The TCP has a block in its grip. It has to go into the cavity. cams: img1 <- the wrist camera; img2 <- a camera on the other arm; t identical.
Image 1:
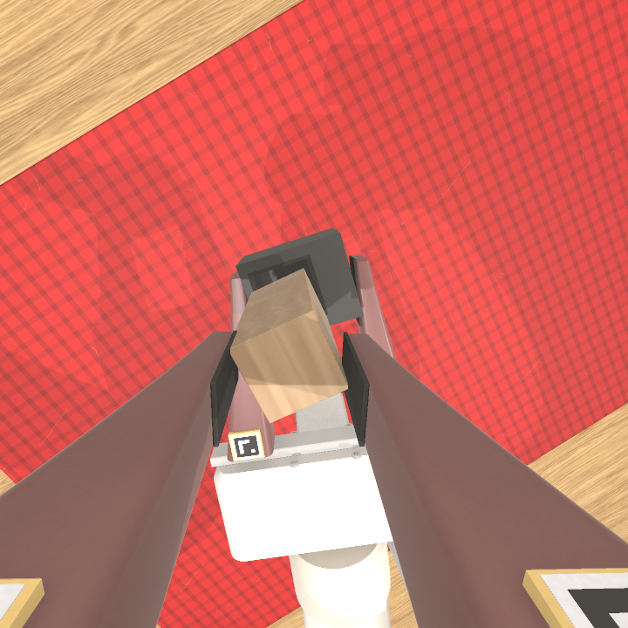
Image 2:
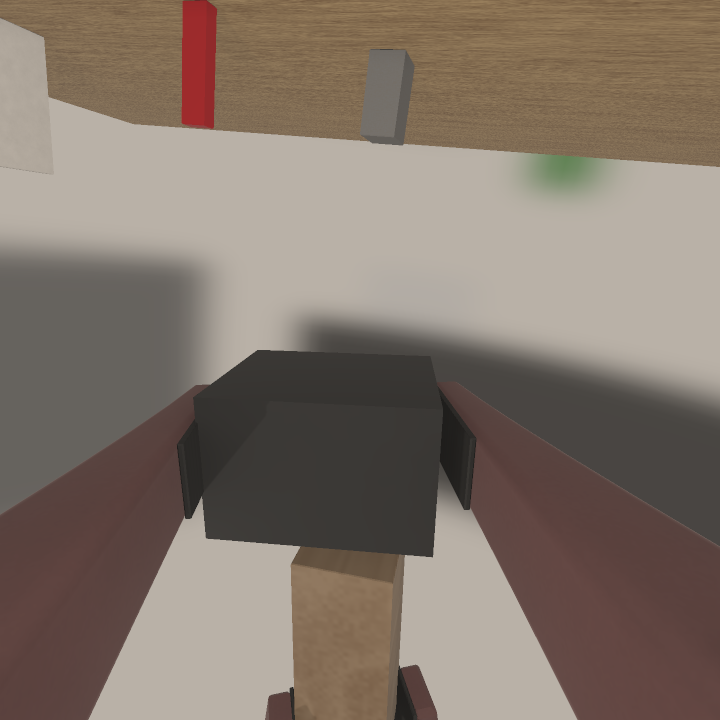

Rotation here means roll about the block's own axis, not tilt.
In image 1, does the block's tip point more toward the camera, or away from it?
away

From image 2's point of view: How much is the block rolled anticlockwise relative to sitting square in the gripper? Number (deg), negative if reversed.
-27

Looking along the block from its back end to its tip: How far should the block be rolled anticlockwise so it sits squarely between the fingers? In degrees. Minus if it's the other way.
-27

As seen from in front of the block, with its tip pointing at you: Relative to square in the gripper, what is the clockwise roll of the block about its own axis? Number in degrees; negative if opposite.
27
